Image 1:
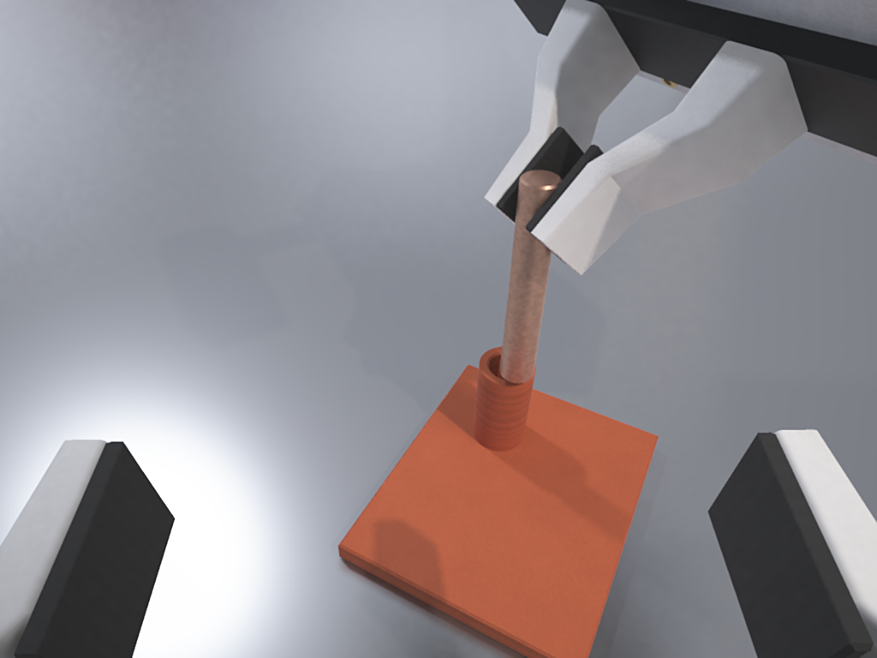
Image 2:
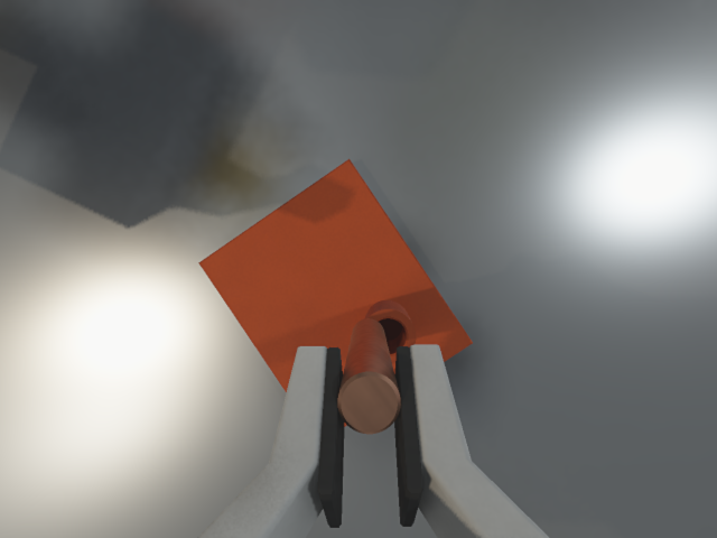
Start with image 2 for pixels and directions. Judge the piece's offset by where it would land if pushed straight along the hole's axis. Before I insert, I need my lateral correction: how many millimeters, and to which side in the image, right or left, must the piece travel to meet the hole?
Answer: 5.7 mm, right
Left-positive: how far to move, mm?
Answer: -5.7 mm
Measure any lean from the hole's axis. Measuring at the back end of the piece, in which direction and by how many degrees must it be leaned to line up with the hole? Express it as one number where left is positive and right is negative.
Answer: +2°
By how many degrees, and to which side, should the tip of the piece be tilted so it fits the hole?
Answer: 2° to the right
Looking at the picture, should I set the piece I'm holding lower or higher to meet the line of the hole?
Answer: lower
